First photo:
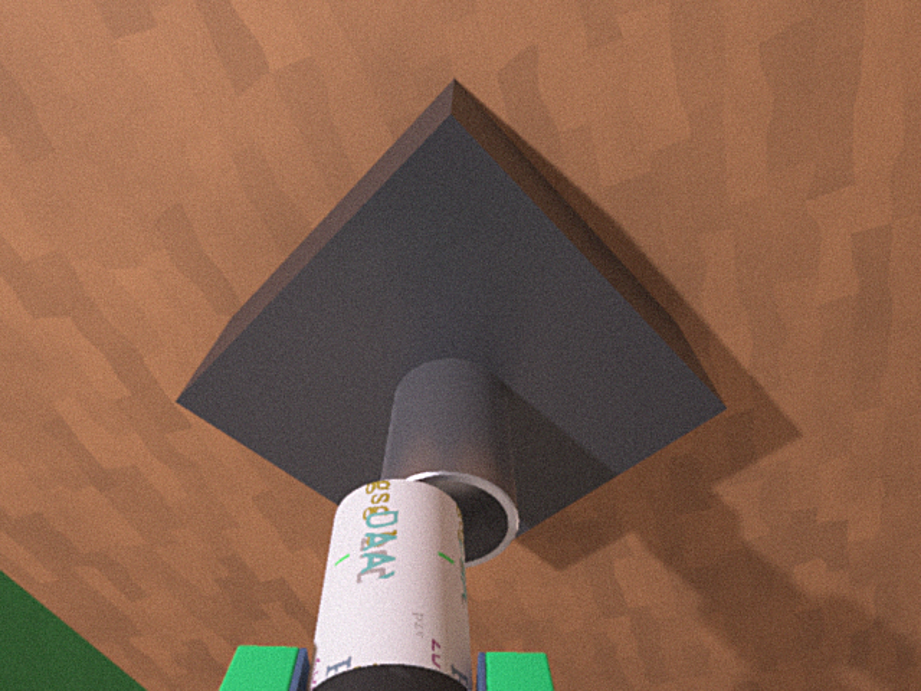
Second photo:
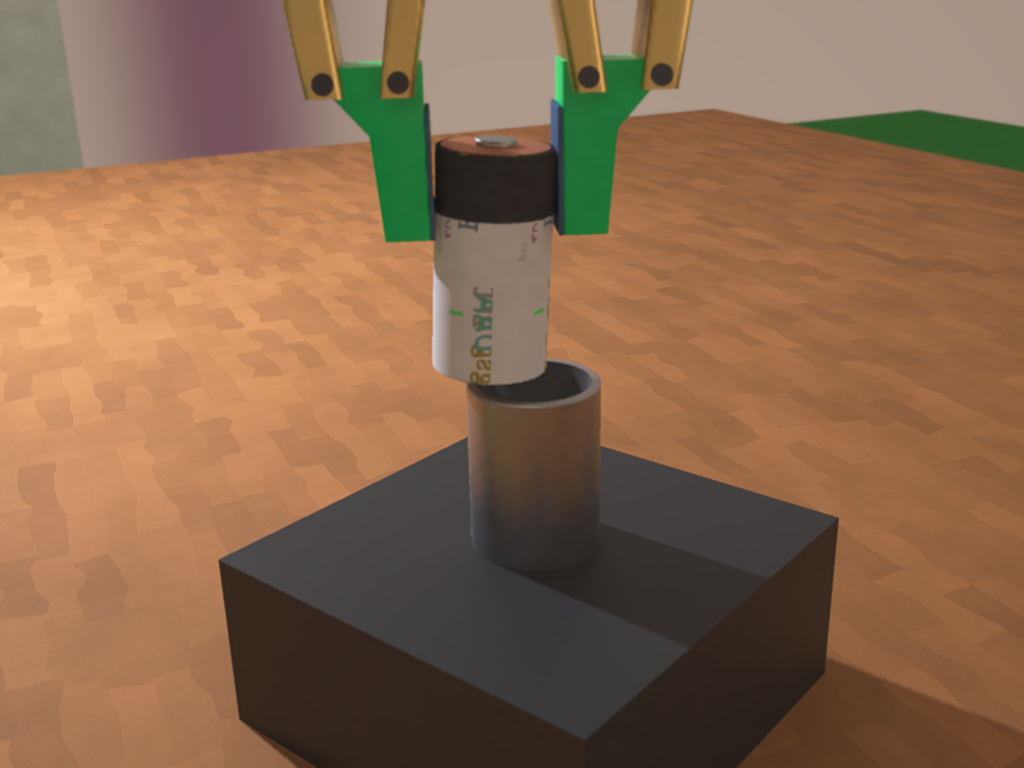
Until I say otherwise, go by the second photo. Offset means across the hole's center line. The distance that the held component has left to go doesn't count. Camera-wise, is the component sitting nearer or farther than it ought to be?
farther
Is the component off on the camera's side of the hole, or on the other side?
the other side
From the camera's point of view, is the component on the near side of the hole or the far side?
The far side.
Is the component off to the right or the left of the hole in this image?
The left
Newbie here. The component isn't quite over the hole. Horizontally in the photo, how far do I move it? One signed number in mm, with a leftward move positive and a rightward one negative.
-9.9 mm
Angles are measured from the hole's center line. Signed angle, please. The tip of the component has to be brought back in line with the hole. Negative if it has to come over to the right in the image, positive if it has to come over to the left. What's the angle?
-3°
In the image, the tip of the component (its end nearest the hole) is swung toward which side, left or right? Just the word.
left
